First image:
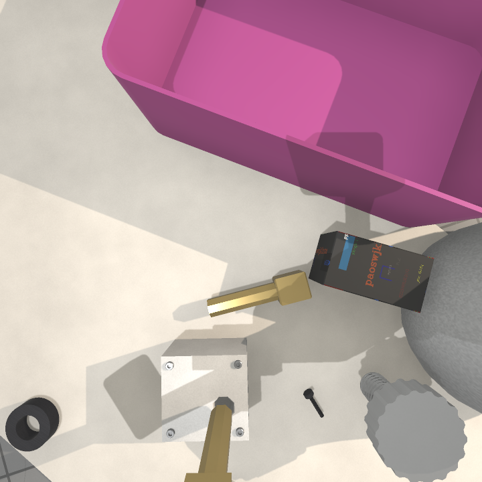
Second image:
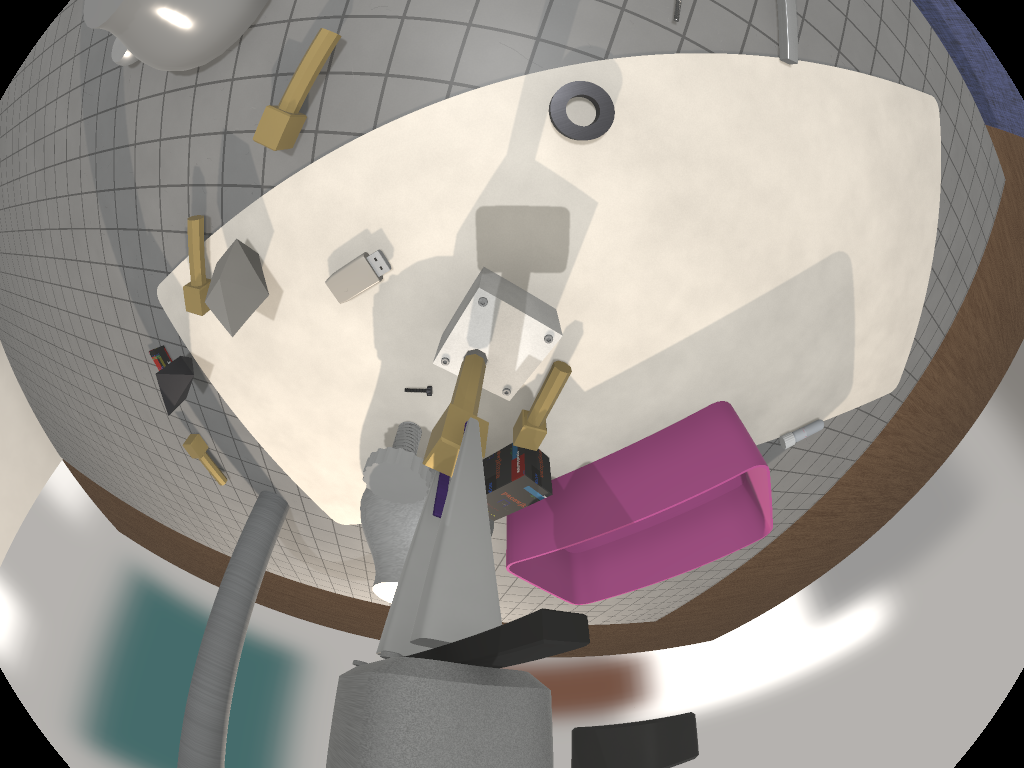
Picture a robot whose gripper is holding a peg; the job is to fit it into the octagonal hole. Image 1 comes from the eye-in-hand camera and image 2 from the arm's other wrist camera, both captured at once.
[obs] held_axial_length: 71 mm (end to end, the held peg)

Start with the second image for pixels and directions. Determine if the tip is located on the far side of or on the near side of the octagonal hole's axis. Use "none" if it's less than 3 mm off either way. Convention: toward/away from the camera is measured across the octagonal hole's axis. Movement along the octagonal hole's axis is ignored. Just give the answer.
none
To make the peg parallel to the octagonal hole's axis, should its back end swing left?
No
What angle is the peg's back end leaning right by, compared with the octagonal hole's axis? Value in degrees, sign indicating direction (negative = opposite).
-2
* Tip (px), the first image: [221, 415]
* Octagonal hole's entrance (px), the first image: [223, 407]
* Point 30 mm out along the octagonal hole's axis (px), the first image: [218, 442]
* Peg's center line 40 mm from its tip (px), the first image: [212, 473]
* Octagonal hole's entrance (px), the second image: [475, 359]
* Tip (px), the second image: [473, 364]
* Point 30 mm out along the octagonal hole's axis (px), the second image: [470, 393]
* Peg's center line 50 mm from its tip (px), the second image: [459, 426]
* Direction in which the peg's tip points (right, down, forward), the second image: [0.04, -0.58, 0.82]
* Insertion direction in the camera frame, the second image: [0.00, -0.60, 0.80]
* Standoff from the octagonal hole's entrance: 6.0 mm
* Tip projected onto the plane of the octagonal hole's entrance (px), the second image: [474, 358]
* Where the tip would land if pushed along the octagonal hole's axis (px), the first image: [222, 409]
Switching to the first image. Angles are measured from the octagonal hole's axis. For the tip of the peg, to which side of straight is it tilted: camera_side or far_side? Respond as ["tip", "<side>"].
["tip", "camera_side"]
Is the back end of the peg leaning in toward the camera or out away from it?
away
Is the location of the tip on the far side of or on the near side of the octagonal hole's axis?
Far side
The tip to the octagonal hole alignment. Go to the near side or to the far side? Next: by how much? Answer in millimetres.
Near side, 0.9 mm
